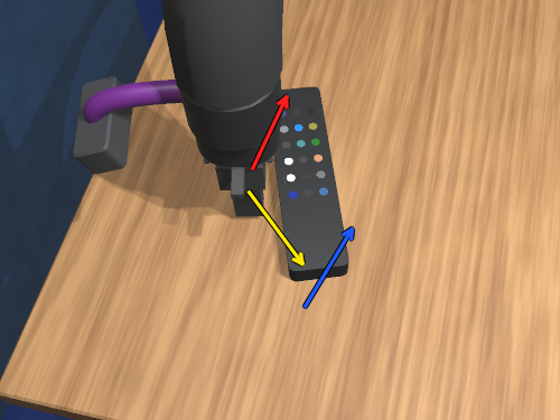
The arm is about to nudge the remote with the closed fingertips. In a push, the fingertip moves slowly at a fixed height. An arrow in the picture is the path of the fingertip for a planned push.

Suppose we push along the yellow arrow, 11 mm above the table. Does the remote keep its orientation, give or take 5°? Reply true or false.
false
